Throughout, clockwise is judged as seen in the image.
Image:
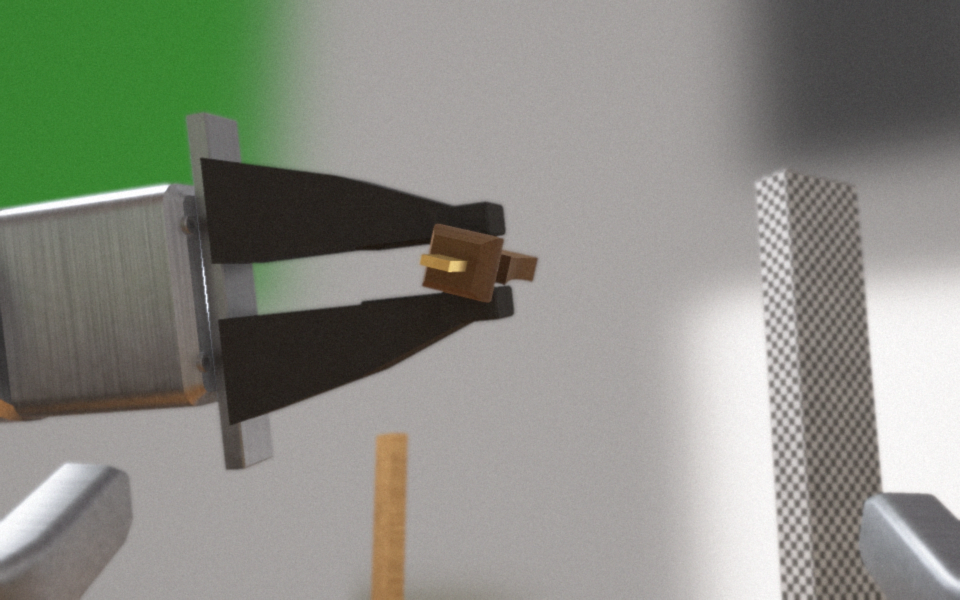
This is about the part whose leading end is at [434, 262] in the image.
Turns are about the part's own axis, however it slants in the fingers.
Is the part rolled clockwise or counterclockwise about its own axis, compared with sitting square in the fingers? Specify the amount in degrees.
Clockwise, 19°

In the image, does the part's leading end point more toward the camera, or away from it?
Toward

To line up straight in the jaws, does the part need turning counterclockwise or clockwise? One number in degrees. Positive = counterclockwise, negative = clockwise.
19
